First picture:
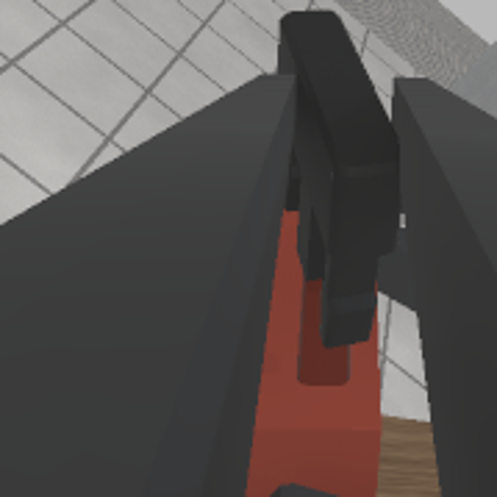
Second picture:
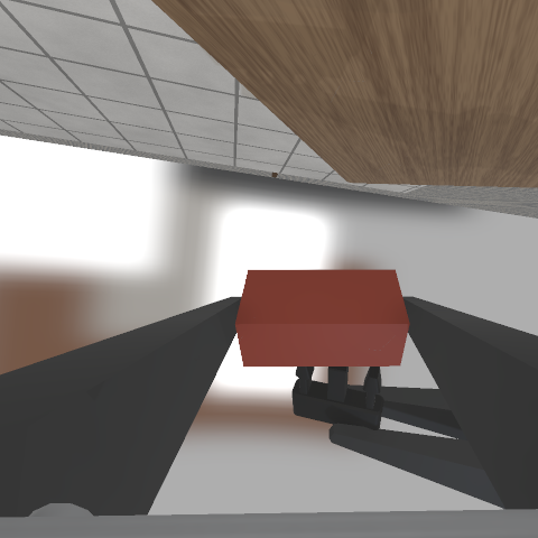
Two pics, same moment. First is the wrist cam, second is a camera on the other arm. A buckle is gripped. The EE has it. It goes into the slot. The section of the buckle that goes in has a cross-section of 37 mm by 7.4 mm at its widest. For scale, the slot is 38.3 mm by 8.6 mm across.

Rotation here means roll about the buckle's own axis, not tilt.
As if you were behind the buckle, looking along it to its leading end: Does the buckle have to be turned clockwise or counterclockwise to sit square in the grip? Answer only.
clockwise
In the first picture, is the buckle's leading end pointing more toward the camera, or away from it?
away
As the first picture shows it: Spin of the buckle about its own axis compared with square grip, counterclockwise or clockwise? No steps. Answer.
counterclockwise
